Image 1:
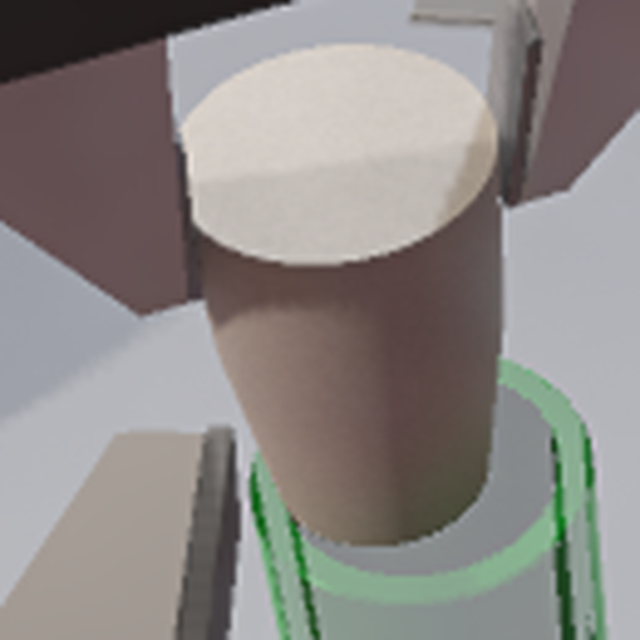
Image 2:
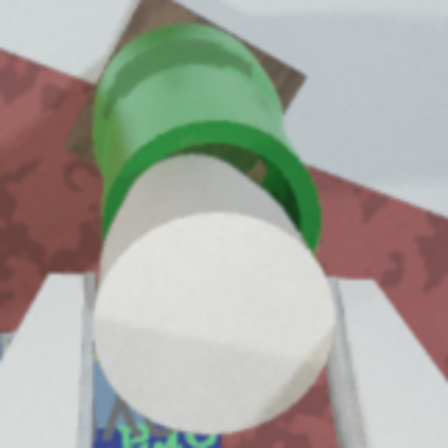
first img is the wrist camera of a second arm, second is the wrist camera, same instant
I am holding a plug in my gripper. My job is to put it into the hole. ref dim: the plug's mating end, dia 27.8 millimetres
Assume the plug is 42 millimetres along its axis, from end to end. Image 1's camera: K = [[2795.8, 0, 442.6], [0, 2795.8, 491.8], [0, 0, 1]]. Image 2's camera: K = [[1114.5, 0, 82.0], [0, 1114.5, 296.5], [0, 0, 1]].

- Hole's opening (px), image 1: x=420, y=469
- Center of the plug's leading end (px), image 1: x=382, y=465
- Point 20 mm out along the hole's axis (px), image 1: x=399, y=328
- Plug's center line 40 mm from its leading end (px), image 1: x=335, y=165
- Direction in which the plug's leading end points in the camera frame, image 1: [0.09, 0.67, 0.74]
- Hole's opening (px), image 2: x=211, y=229
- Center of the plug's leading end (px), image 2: x=190, y=221
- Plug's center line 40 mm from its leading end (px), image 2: x=212, y=322
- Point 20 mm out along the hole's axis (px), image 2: x=223, y=274
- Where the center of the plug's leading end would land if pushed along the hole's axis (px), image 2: x=190, y=220
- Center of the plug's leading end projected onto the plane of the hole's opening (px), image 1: x=383, y=469

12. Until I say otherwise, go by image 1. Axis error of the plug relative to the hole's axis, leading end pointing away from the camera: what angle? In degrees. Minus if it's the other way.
0

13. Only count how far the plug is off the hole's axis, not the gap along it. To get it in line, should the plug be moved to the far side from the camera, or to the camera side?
To the camera side, 0.7 mm.

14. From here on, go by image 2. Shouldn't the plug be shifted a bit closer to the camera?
No

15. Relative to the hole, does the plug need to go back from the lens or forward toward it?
Back from the lens, 2.2 mm.
